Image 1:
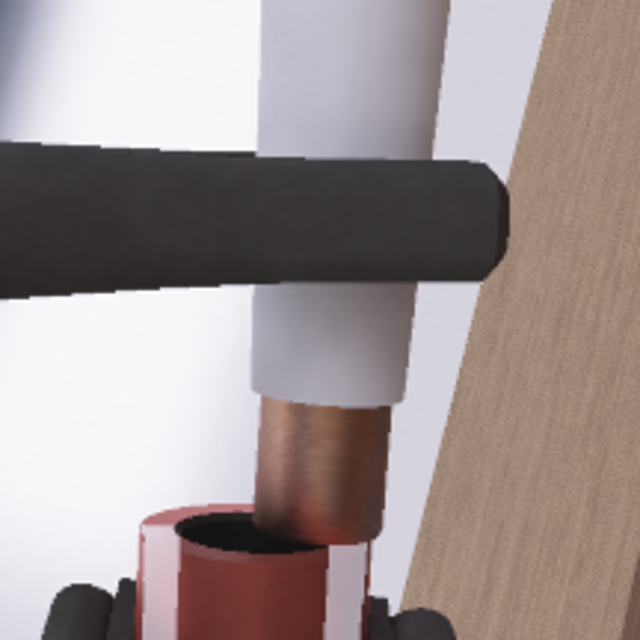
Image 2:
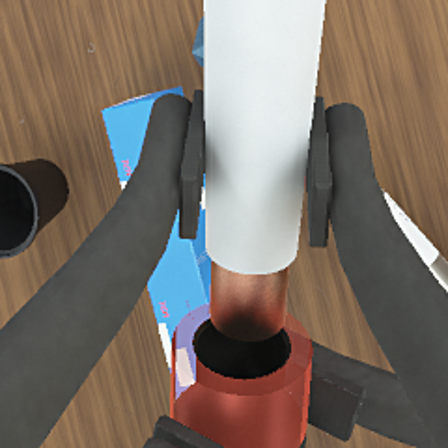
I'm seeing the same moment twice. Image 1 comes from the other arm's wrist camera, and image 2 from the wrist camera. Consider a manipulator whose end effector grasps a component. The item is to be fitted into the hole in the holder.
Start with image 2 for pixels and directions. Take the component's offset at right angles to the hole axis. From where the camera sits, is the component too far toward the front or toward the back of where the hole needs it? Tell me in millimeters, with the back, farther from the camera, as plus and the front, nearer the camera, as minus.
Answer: +5.5 mm

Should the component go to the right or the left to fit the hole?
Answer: It should go to the left.

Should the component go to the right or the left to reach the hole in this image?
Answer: The left

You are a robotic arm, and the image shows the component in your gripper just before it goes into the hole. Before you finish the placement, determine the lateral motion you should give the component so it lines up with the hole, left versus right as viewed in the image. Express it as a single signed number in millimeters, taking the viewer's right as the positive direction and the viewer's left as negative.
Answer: -0.6 mm
